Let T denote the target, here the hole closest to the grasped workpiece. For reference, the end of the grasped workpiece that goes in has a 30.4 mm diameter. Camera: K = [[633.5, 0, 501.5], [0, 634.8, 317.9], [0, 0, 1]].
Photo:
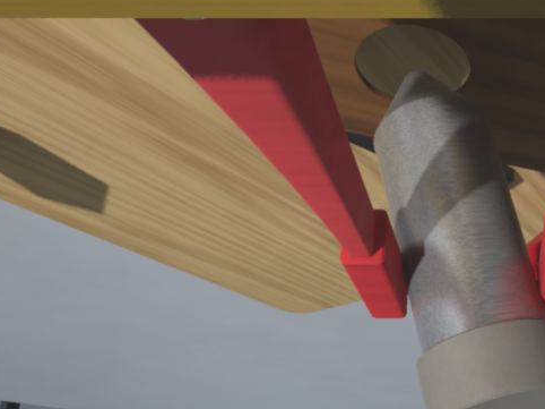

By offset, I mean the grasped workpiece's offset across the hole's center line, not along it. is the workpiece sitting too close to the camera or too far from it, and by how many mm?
too far from the camera, 1.4 mm
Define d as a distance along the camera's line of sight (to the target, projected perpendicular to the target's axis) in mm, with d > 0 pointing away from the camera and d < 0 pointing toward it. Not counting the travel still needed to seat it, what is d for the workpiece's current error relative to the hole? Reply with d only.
1.4
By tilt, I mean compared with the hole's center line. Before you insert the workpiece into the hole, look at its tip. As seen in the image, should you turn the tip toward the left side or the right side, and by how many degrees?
The right side, 15 degrees
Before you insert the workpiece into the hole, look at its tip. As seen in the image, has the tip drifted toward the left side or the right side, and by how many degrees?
The left side, 15 degrees
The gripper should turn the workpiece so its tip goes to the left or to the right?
So the tip goes to the right.
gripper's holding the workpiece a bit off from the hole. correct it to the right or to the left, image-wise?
to the left
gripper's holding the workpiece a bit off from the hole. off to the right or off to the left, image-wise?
to the right
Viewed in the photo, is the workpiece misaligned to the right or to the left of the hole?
Right
